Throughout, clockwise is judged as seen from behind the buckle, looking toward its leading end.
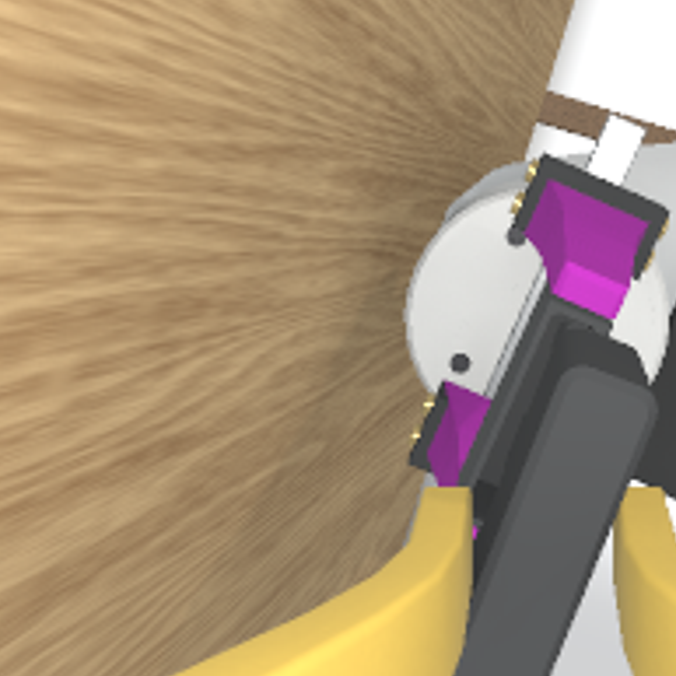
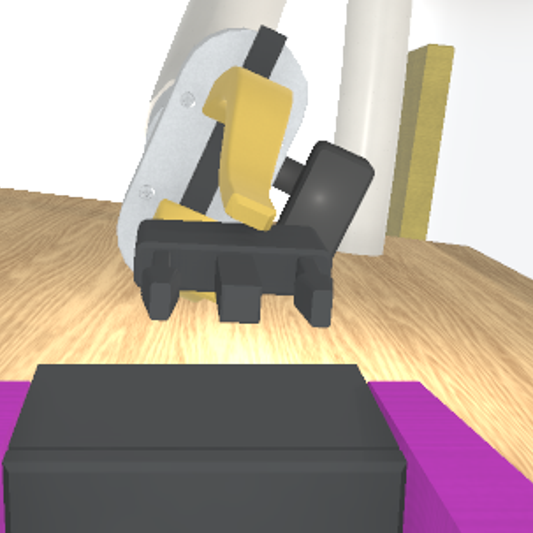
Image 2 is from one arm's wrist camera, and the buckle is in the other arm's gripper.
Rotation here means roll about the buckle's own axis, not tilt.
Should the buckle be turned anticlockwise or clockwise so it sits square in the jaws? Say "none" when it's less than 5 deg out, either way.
Anticlockwise
